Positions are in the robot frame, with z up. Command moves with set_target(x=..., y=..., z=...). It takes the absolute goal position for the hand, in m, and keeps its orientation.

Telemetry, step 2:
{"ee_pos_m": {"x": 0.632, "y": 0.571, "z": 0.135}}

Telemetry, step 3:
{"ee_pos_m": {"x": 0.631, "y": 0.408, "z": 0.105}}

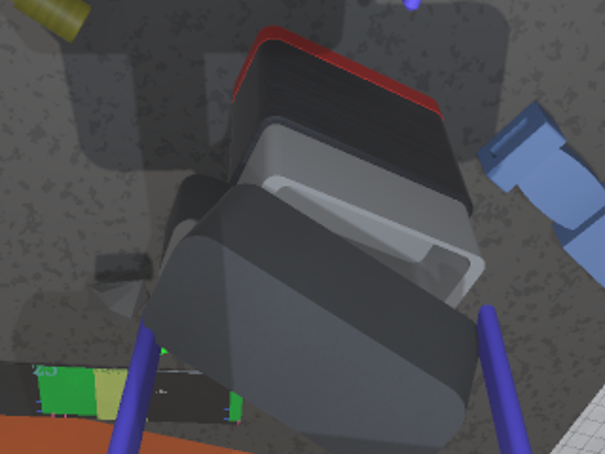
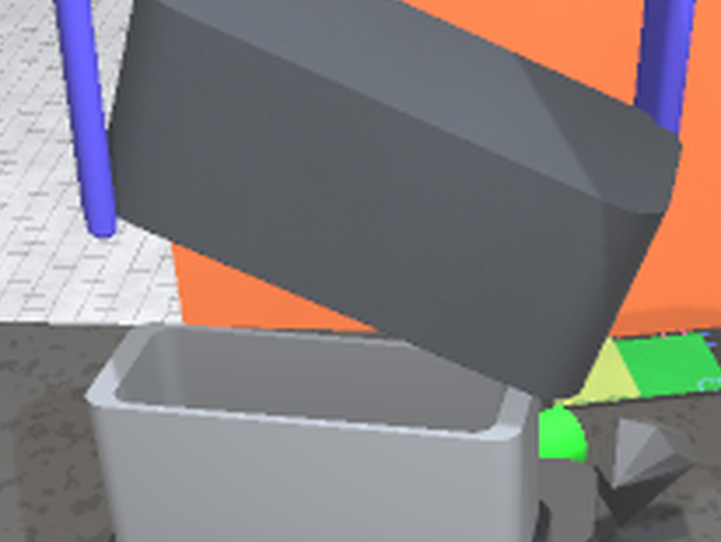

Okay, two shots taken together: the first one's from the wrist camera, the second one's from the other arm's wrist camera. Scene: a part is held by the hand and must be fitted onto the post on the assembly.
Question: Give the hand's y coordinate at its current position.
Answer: 0.408
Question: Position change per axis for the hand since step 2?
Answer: {"x": -0.001, "y": -0.163, "z": -0.030}
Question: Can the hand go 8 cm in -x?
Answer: set_target(x=0.551, y=0.408, z=0.105)
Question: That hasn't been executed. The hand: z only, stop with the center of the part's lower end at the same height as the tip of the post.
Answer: set_target(x=0.631, y=0.408, z=0.090)
